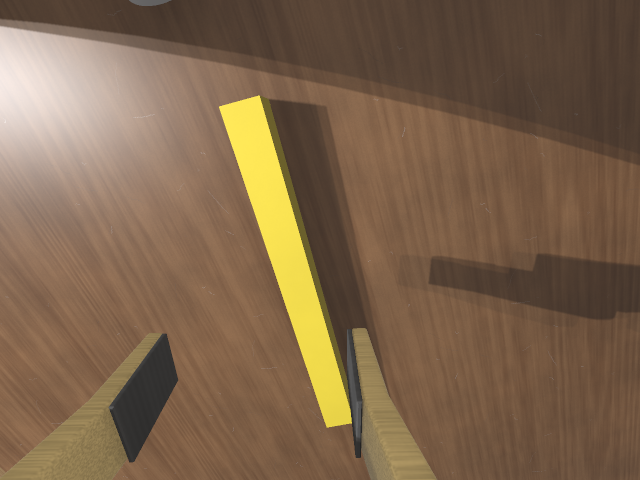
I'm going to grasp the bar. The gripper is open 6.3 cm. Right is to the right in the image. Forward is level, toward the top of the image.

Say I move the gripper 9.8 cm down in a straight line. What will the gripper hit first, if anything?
Nothing
